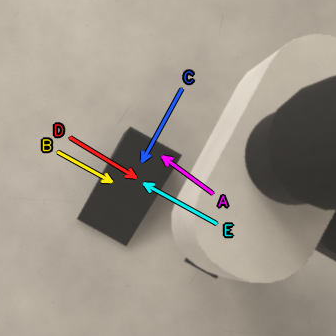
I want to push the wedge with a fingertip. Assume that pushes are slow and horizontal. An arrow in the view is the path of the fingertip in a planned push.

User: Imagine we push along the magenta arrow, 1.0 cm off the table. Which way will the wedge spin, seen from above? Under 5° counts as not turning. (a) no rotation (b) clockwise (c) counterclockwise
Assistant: c
